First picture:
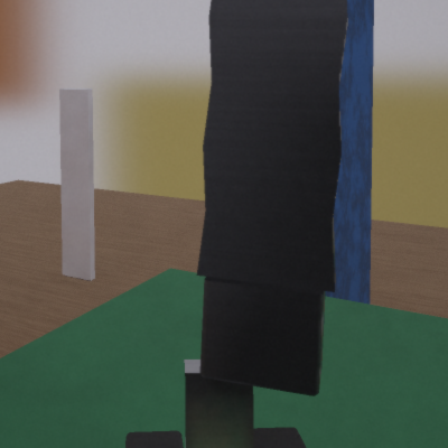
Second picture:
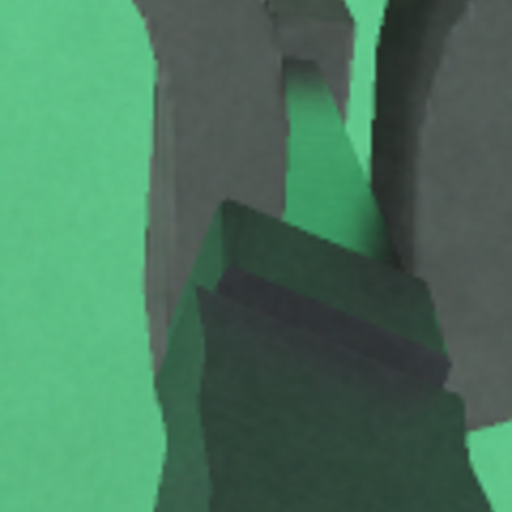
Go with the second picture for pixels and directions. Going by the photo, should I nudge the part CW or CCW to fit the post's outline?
Nudge it 16° CCW.

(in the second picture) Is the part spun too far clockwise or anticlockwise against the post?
clockwise

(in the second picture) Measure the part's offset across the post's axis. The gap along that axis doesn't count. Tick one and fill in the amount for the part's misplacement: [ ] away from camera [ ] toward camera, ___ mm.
Toward camera, 5 mm

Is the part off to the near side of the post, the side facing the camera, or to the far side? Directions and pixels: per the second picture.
near

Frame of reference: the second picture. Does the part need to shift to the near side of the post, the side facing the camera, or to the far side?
far

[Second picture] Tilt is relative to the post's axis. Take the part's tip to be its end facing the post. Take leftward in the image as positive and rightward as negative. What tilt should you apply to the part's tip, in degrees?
3°

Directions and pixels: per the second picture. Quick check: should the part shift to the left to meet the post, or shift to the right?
It should shift to the right.

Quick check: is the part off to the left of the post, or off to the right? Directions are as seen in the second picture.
It's off to the left.
